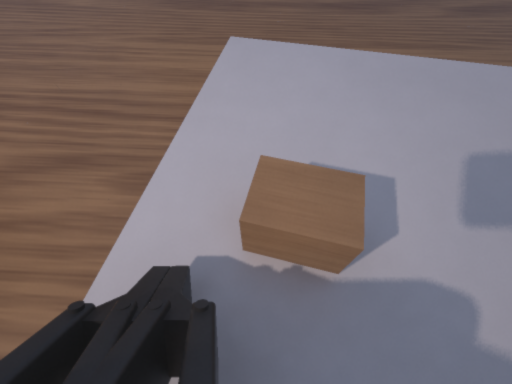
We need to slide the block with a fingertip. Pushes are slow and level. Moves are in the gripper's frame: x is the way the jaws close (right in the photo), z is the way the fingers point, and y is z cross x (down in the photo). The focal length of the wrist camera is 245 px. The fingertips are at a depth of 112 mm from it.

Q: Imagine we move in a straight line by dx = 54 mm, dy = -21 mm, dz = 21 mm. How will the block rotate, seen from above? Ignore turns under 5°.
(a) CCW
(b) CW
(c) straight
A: b
